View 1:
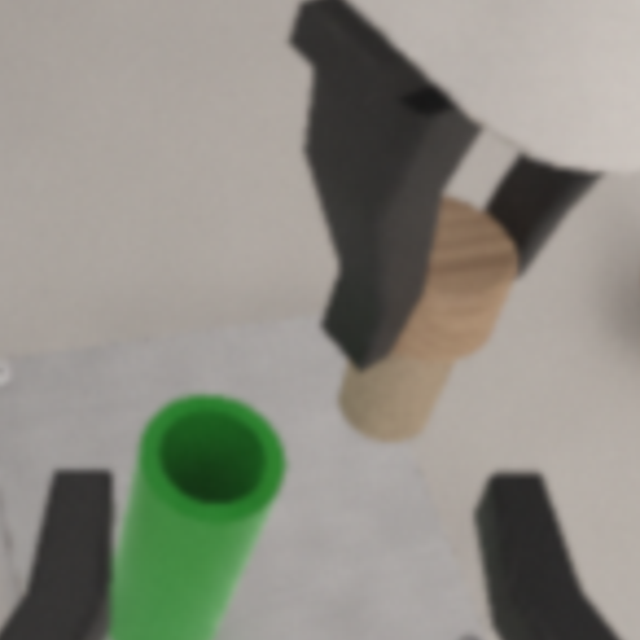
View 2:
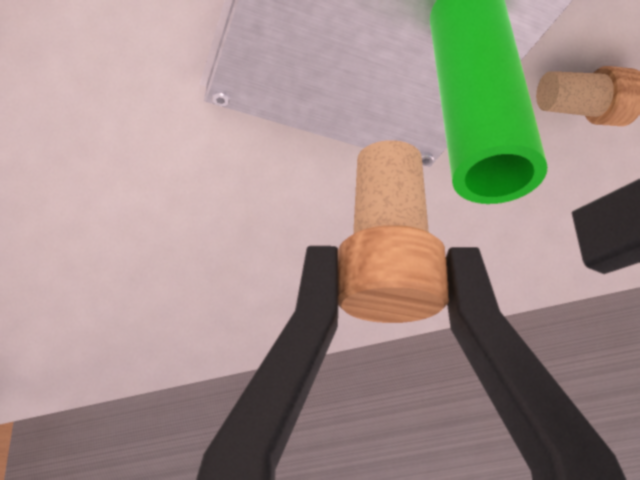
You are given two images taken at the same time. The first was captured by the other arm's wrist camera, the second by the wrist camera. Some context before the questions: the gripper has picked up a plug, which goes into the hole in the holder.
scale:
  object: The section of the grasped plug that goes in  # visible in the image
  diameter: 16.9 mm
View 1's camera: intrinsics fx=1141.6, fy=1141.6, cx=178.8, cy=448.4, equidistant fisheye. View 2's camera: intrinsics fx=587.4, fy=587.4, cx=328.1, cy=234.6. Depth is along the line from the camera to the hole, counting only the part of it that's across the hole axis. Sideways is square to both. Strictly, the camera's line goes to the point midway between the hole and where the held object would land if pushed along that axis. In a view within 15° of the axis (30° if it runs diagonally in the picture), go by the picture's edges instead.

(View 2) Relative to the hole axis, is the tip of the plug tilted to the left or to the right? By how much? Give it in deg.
right, 2.8°
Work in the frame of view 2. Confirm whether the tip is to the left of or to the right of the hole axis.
left
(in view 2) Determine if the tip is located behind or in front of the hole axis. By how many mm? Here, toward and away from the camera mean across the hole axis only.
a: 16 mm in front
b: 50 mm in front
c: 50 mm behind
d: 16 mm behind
a
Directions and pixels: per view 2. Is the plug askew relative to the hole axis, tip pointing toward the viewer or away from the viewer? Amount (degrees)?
toward, 6.0°
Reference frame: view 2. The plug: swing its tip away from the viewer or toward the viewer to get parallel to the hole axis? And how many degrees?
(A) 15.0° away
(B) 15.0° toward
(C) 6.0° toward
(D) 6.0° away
D
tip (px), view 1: (383, 405)
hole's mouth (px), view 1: (213, 456)
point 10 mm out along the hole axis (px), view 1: (223, 423)
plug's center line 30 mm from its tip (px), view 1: (428, 278)
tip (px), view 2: (389, 159)
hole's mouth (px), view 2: (499, 176)
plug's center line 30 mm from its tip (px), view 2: (391, 273)
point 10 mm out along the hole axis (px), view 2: (505, 207)
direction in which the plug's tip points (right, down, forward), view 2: [0.03, -0.89, 0.46]
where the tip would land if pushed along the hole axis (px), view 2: (388, 152)
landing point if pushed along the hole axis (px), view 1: (379, 413)
